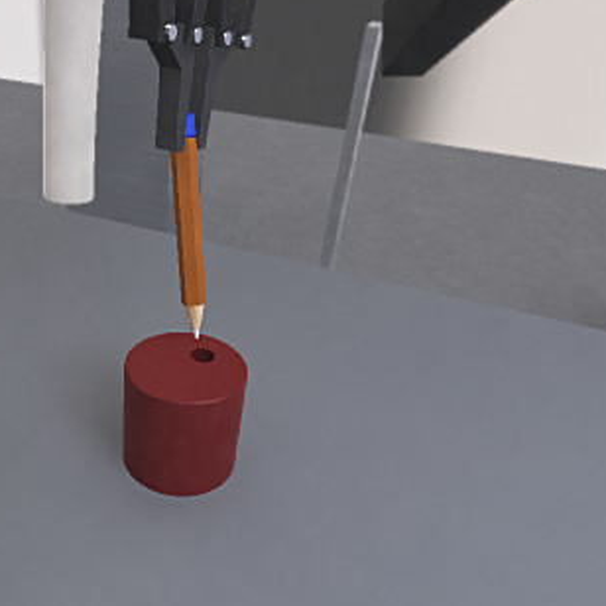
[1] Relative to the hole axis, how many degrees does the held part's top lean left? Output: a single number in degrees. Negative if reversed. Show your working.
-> Bottom at [196, 337]
50 mm back along its center line: [187, 213]
If it were straight, that would be at [207, 222]
The difference has a component of 20.7 px left
At about 2.69 px/mm, that's 20.7 / 2.69 = 7.7 mm
Its top leans asin(7.7 / 50) = 9° that way, so its bottom points right
Answer: 9
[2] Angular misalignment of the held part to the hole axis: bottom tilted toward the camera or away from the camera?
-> toward
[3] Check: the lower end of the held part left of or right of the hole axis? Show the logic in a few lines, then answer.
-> Bottom at [196, 337], hole at [202, 355]
Gap along the axis ≈ 8.8 mm
Pushed straight in, it lands at [194, 355]
Its miss has a component of 7.7 px left
Scale that way ≈ 2.43 px/mm
Offset = 7.7 / 2.43 = 3.2 mm
Answer: left
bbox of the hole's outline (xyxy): [189, 348, 214, 362]
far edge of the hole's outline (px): [202, 348]
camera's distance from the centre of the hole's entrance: 26.1 cm
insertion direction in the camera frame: [-0.05, 0.86, 0.51]
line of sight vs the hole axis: 56°
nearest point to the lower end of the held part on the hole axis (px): [204, 337]
